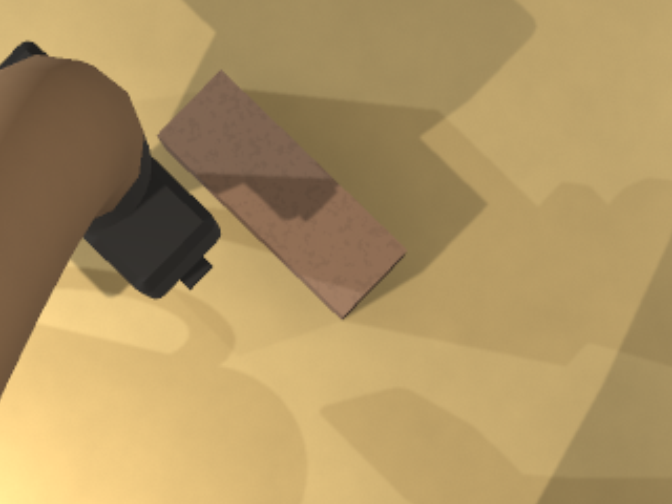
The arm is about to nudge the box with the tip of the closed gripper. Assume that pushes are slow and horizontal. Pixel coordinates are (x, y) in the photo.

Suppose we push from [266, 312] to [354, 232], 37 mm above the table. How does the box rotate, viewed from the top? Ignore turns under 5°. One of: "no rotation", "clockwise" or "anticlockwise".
anticlockwise
